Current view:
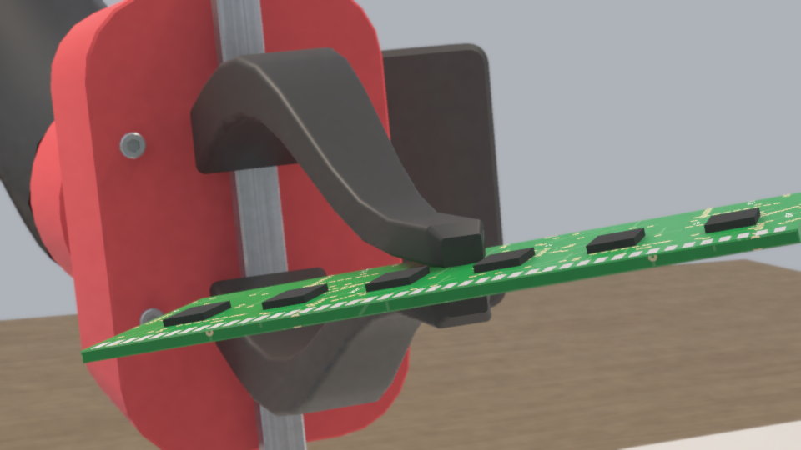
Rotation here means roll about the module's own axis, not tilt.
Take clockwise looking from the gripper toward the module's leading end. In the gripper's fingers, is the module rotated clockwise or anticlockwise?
clockwise
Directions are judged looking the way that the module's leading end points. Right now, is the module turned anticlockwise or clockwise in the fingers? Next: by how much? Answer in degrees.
6.5° clockwise
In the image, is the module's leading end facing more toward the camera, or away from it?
toward
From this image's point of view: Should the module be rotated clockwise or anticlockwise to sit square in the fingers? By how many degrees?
6.5° clockwise
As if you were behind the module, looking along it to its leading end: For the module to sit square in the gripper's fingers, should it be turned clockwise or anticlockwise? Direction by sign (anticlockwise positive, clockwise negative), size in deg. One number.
6.5
